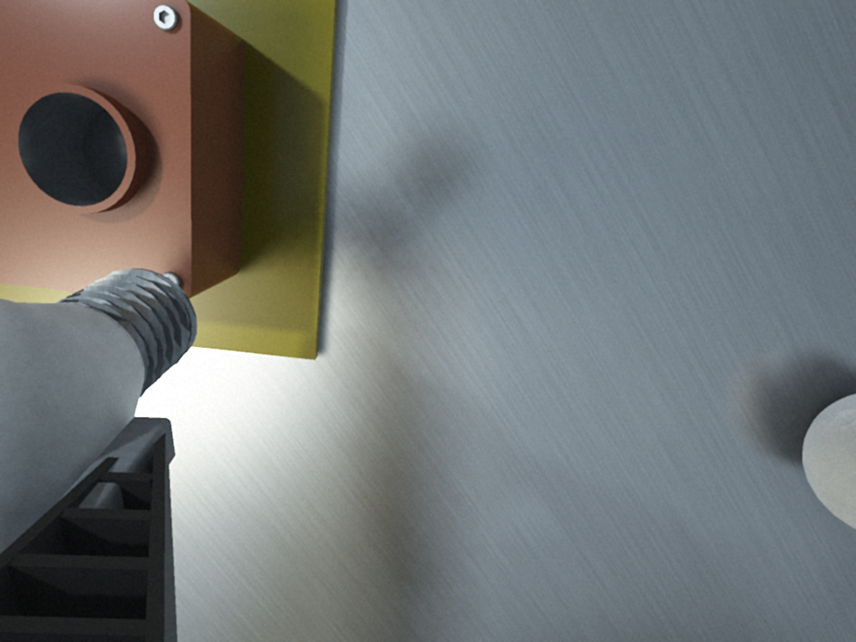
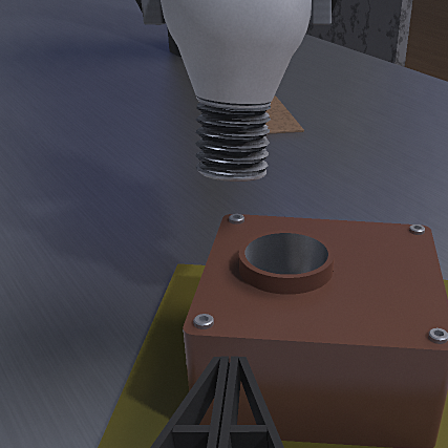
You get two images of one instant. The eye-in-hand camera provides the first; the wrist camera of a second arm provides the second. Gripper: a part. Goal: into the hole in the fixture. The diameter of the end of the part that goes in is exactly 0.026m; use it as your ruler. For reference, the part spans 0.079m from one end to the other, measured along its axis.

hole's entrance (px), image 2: (286, 252)
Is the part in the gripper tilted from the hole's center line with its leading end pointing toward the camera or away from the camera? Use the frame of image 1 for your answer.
toward
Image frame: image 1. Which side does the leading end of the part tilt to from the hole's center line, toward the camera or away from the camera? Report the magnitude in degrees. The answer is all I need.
toward, 4°
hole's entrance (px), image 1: (72, 150)
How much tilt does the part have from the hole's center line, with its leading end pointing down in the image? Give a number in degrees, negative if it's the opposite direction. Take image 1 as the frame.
-7
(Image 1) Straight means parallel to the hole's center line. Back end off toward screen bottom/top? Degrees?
Toward screen bottom, 7°
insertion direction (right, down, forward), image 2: [-0.04, 0.82, 0.58]
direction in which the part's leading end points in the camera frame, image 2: [-0.09, 0.88, 0.47]
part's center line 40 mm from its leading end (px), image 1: (29, 399)
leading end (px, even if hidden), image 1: (148, 316)
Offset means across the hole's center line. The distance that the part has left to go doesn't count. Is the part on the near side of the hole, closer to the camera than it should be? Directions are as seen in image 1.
Yes
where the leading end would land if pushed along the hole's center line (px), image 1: (168, 306)
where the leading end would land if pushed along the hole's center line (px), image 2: (232, 199)
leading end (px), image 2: (231, 172)
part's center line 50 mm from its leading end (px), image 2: (236, 19)
